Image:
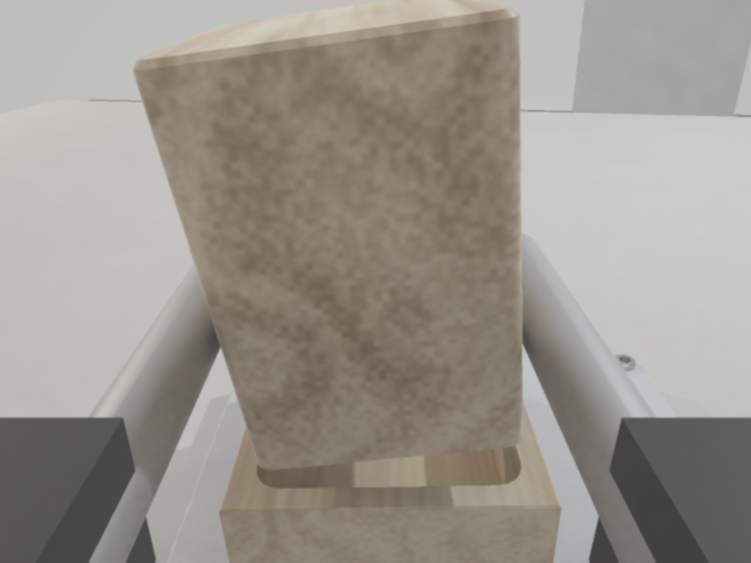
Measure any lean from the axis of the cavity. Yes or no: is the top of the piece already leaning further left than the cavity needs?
yes

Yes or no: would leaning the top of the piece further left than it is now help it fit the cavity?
no

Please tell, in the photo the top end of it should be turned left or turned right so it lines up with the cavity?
right

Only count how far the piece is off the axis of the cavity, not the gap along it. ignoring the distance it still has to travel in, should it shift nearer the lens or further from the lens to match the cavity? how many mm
further from the lens, 6 mm

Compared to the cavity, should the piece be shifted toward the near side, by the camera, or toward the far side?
Toward the far side, 6 mm.

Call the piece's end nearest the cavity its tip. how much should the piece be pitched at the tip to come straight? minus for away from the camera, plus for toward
+2.5°

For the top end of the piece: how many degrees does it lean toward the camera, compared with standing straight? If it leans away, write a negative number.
+2.5°
